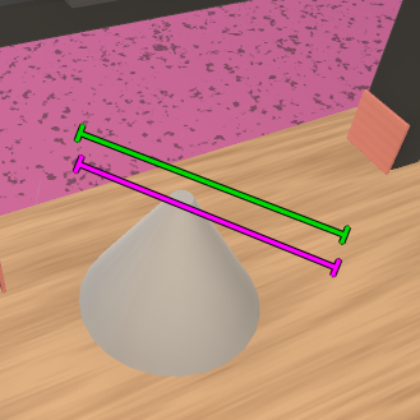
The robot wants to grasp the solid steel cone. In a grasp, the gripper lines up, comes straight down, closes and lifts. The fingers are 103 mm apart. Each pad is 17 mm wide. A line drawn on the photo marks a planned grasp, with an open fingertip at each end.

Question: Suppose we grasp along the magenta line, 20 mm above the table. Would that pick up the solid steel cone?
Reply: No
